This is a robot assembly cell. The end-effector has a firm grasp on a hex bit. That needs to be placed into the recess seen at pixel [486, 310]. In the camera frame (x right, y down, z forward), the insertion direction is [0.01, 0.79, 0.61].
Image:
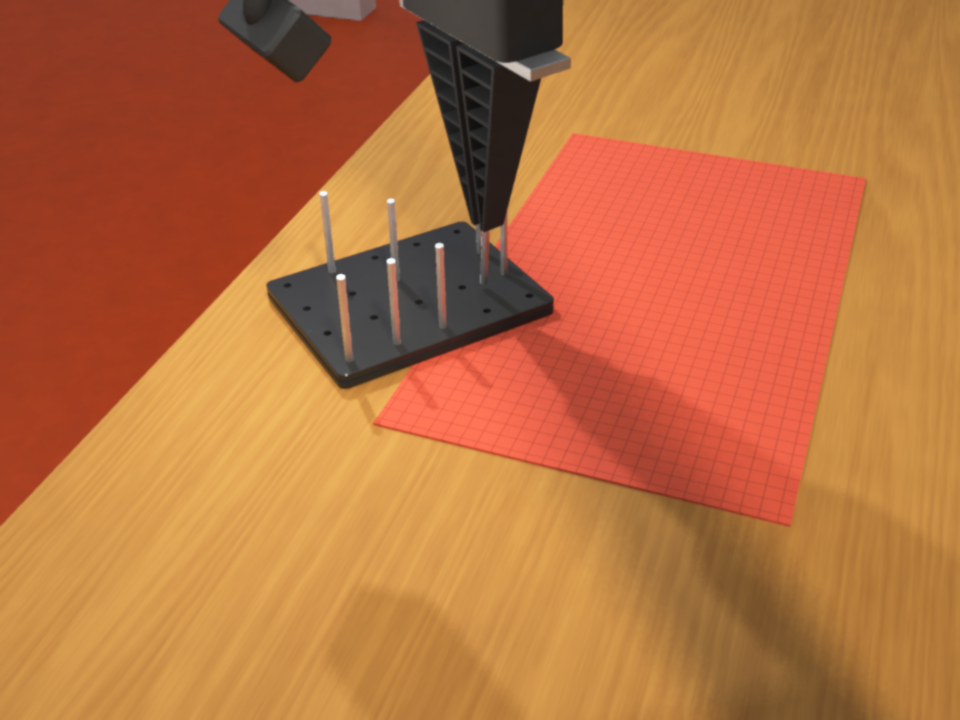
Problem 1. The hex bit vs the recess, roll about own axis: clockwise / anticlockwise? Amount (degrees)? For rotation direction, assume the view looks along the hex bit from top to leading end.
Can't tell exactly from this view: probably between 32.0° clockwise and 16.0° anticlockwise. A closer look or another angle would help.

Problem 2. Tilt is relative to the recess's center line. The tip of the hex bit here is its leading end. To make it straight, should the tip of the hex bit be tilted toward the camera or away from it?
The tip should be tilted 5.8° toward the camera.

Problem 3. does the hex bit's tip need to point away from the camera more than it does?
no

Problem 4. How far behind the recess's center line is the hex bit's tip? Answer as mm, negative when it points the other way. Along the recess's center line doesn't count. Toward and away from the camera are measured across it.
+24

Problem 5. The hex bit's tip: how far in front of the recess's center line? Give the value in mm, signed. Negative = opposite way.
-24

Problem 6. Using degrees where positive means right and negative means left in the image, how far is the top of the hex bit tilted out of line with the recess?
2.4°
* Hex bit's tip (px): (483, 282)
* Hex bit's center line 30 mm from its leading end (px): (485, 242)
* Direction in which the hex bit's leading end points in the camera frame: [-0.03, 0.73, 0.69]
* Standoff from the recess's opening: 4 mm
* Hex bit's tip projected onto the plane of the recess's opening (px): (483, 288)
